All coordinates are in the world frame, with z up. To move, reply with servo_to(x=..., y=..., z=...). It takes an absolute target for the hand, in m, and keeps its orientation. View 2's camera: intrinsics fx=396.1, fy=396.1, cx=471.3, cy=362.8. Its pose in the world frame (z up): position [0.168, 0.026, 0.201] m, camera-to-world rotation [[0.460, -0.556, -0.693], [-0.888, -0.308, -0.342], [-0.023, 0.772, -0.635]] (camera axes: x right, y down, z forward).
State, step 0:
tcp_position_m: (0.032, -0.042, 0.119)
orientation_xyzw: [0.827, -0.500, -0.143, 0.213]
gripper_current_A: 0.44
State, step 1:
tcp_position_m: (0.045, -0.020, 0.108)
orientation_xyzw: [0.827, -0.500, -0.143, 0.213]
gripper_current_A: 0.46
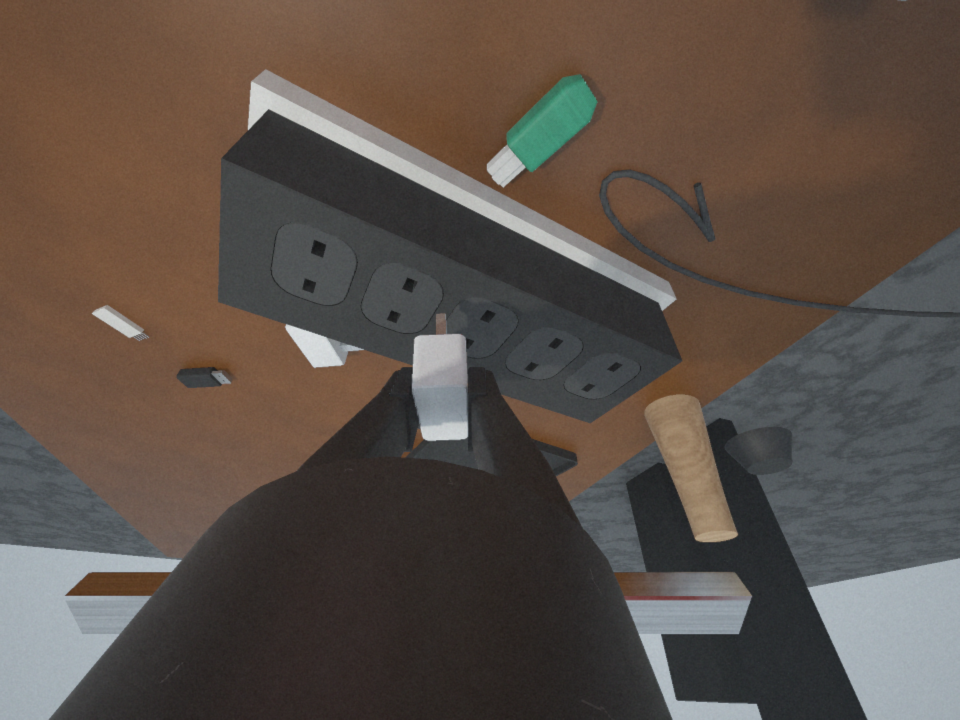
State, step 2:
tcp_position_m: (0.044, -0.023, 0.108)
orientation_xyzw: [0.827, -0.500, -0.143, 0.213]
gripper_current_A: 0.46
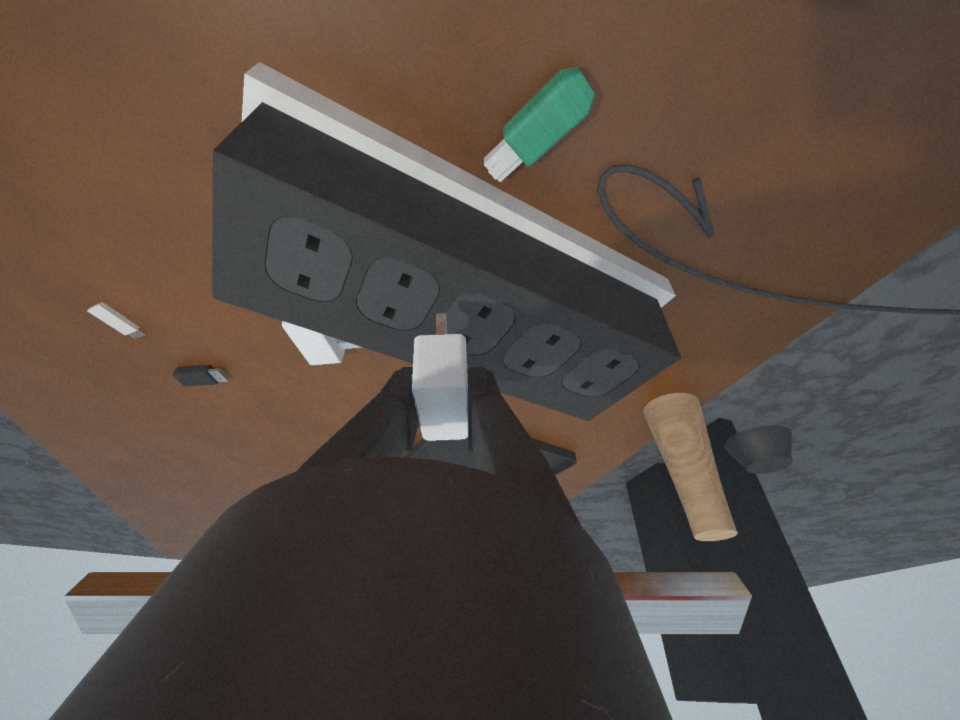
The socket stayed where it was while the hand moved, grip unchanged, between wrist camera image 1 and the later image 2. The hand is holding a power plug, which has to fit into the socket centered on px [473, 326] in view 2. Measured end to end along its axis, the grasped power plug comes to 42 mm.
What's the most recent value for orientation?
[0.827, -0.500, -0.143, 0.213]
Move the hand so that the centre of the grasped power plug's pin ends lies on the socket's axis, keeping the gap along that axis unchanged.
servo_to(x=0.042, y=-0.040, z=0.108)
